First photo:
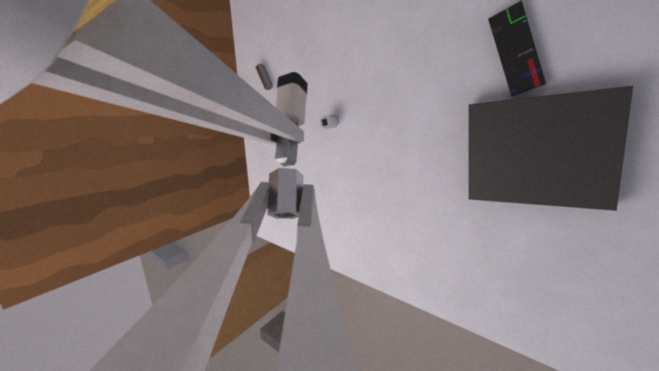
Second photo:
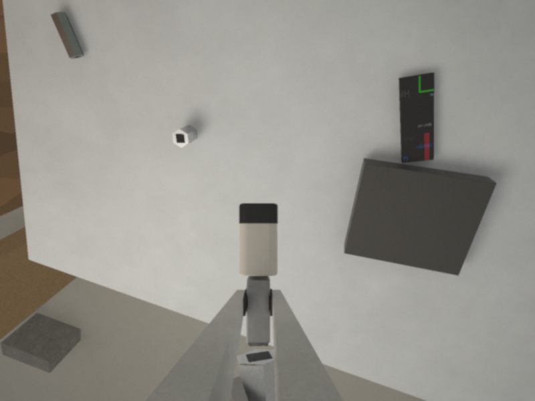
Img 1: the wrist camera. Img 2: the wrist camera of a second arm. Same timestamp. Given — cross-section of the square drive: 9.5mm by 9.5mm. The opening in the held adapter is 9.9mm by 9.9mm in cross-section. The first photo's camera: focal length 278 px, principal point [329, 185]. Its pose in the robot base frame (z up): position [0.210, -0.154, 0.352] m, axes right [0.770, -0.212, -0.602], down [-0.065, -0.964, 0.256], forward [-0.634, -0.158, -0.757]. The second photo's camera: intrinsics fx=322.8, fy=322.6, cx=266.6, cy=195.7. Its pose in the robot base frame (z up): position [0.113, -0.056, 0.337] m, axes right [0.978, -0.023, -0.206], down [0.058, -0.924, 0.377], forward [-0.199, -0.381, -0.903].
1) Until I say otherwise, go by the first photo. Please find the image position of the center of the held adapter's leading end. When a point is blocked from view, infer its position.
[286, 173]
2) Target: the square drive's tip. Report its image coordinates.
[285, 164]
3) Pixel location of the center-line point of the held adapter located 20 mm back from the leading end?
[285, 207]
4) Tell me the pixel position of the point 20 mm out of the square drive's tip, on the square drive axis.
[282, 197]
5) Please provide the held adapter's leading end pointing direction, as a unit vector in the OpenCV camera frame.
[-0.03, -0.94, 0.33]
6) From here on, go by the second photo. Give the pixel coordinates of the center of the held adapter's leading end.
[258, 356]
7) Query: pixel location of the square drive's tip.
[258, 343]
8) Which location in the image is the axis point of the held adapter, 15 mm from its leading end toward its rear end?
[262, 395]
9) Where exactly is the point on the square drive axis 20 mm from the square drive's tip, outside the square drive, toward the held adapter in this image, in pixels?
[258, 395]
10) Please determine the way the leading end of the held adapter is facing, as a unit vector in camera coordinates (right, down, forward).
[-0.09, -0.99, 0.14]
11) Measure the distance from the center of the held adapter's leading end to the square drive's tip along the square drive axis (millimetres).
5.5 mm
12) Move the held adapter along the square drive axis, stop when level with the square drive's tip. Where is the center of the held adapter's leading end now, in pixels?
[259, 342]
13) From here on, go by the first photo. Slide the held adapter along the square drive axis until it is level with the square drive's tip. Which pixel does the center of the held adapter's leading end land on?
[287, 165]
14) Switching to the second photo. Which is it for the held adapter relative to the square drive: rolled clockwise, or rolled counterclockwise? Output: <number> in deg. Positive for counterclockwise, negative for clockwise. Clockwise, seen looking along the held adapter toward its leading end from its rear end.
-10
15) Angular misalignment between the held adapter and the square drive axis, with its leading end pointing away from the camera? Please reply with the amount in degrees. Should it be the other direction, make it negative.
1
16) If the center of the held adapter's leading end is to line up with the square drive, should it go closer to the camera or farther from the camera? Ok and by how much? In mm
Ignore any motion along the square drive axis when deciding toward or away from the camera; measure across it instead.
Closer, 1.5 mm
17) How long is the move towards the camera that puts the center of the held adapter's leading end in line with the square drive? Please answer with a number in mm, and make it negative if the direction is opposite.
1.5
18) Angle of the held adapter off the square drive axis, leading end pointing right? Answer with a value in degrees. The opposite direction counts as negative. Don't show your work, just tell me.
-5
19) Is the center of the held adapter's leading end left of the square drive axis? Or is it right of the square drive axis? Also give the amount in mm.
Right, 0.3 mm
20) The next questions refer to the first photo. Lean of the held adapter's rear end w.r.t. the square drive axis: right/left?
Right
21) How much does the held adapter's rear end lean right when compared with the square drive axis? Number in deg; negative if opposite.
3
